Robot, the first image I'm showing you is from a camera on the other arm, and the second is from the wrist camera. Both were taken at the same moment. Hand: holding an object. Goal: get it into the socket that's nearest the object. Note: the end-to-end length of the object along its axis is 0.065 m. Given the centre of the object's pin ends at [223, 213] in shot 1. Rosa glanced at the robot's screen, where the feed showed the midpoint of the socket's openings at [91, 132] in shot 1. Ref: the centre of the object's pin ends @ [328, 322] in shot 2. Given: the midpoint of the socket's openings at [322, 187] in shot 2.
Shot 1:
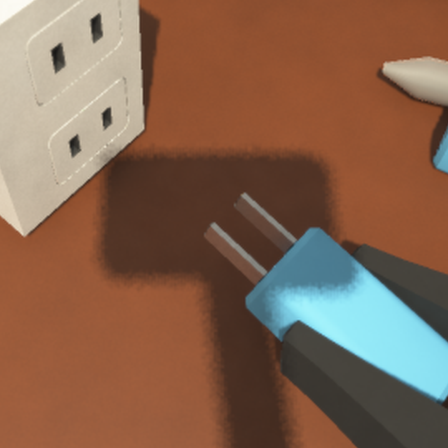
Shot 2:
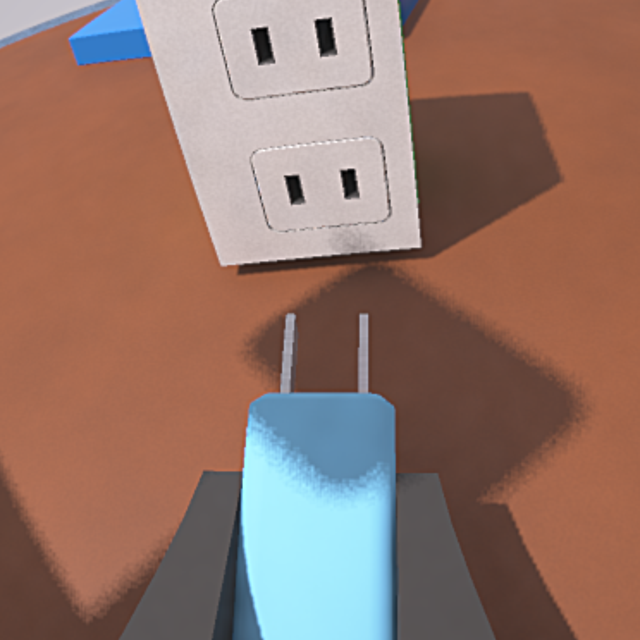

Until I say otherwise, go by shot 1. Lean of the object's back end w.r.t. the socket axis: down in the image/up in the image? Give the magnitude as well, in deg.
Down, 6 deg
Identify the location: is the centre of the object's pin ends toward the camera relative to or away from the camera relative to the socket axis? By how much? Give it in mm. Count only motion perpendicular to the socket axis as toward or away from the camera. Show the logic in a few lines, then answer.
Shot 1: tip at [223, 213], socket at [91, 132]
Shot 2: tip at [328, 322], socket at [322, 187]
Let g be the gap along the axis, d the offset away from shot 1's camera, and s the offset downward in shot 1
s ≈ -3.8 mm
In shot 1 it looks 39.4 mm out along the axis: 0.88 g + 0.47 d = 39.4
In shot 2 it looks 3.4 mm across the axis (right is positive): 0.63 d - 0.77 s = 3.4
Solving: g = 44.4 mm, d = 0.8 mm
=> Away, 0.8 mm
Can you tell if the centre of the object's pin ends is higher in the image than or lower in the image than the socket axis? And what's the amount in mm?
Higher, 3.8 mm
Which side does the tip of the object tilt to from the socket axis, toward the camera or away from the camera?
Toward
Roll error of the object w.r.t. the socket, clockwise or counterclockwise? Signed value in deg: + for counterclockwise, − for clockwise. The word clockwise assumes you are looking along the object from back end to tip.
-6
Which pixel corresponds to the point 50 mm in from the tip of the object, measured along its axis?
[377, 355]
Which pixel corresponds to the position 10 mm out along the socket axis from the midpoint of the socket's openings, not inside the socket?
[117, 151]
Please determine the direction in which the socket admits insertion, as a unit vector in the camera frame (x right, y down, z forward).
[-0.74, -0.55, 0.39]
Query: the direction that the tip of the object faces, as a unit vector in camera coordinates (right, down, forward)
[-0.72, -0.66, 0.23]
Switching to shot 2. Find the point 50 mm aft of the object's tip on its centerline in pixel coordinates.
[318, 611]
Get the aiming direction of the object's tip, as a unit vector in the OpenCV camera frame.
[0.00, -0.86, 0.52]
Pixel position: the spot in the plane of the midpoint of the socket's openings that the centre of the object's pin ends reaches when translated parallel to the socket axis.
[338, 182]
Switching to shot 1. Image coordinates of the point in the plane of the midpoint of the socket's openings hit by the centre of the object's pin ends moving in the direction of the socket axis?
[100, 122]
